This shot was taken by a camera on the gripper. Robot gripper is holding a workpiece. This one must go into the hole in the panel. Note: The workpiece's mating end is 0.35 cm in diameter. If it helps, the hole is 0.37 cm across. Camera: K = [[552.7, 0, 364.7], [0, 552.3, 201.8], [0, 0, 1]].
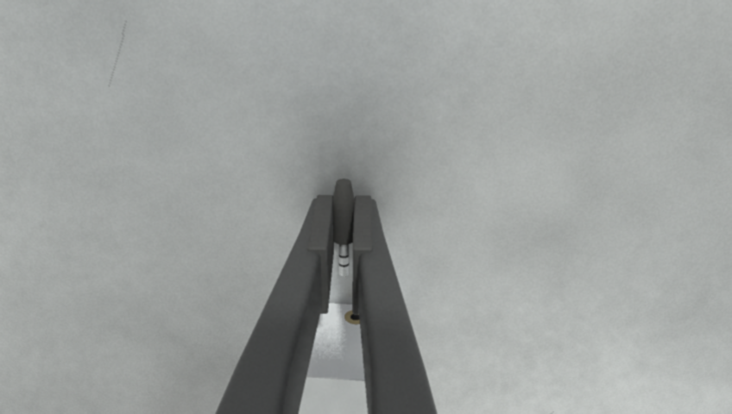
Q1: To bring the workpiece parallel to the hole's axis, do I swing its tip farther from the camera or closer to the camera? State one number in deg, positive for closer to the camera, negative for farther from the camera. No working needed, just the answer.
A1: -1
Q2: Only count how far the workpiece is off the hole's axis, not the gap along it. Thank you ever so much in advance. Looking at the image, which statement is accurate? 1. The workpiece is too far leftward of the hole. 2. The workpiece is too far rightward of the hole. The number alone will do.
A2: 1
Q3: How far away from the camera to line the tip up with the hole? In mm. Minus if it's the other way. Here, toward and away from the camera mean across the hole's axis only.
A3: -3.1
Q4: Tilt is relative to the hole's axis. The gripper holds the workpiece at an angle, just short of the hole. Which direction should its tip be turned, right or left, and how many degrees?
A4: Left, 3 degrees
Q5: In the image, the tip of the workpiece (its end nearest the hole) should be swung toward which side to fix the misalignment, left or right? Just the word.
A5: left
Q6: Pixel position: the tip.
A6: (344, 274)
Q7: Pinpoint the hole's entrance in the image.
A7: (355, 317)
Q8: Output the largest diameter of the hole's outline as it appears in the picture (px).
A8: 11
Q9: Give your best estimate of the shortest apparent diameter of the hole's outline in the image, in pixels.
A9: 7
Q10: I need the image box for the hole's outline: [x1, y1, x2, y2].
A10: [350, 313, 360, 320]
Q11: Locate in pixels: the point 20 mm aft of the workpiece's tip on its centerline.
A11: (343, 223)
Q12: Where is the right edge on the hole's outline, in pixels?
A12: (360, 317)
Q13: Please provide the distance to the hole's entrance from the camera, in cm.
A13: 19.7 cm
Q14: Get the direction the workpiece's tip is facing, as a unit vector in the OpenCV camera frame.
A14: [-0.01, 0.89, 0.45]
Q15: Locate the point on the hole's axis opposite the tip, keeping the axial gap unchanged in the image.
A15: (358, 280)
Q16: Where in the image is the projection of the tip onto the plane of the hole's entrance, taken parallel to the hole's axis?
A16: (341, 310)
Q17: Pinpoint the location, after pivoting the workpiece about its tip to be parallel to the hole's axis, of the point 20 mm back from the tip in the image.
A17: (347, 224)
